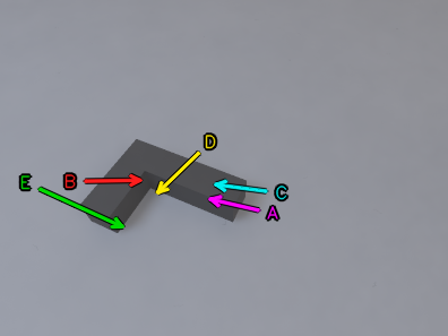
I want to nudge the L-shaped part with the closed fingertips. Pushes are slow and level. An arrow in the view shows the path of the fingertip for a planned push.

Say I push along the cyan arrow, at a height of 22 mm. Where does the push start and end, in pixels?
From (265, 191) to (216, 184)

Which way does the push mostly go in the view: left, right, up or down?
left

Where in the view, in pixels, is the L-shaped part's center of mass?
(163, 184)

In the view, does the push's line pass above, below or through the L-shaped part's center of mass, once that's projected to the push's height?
Through it

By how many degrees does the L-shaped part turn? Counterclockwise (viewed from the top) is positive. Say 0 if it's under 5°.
0
